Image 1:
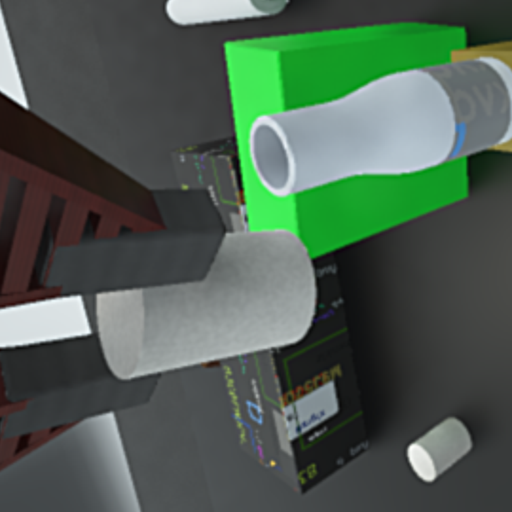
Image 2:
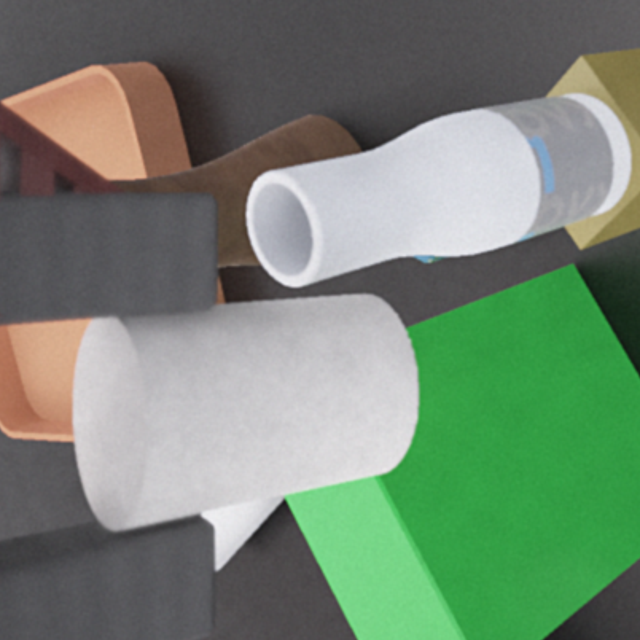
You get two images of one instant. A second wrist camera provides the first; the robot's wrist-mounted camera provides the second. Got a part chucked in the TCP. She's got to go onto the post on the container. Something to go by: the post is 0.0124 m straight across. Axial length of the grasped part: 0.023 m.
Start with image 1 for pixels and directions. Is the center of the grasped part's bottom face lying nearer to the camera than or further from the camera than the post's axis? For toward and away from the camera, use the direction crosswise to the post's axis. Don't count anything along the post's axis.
further
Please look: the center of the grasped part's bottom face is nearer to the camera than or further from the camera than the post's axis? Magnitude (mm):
further, 4.4 mm
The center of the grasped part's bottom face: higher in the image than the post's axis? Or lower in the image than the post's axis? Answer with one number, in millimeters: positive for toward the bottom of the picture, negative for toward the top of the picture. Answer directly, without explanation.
19.2
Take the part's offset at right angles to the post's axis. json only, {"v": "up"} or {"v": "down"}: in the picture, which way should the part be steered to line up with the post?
{"v": "up"}
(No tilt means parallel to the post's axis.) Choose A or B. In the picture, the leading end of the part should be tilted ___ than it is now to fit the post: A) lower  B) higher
B
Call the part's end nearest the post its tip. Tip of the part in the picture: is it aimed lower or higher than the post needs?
lower
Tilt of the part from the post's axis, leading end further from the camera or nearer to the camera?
further
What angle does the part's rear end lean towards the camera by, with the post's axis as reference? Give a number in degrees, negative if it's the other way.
4.2
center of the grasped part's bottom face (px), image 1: x=285, y=285
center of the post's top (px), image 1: x=270, y=157
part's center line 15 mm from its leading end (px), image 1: x=186, y=299
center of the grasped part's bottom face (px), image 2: x=371, y=382
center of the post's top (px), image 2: x=282, y=229
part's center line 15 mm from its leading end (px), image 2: x=214, y=405
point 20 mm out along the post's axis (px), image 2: x=85, y=278
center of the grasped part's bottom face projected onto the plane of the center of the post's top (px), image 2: x=389, y=375
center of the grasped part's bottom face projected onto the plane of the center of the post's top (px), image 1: x=298, y=280
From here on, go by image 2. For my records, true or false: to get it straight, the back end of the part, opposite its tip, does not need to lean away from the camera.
True
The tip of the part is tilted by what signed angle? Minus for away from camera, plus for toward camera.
+6.1°
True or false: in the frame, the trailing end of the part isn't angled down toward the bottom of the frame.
True
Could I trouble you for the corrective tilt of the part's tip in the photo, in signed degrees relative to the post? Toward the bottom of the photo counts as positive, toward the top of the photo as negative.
-13.1°
